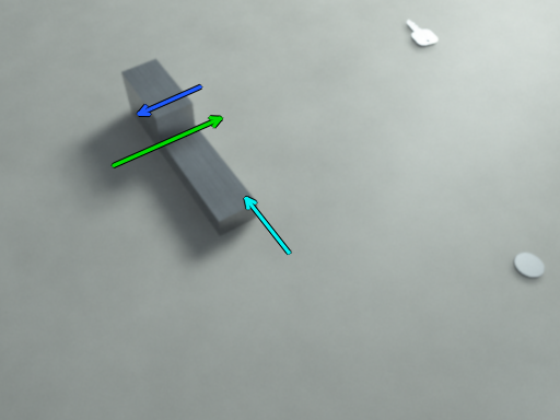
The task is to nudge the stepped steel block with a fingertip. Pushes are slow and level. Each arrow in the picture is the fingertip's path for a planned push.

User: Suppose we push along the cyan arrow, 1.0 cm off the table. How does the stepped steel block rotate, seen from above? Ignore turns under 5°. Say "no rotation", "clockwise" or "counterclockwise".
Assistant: no rotation
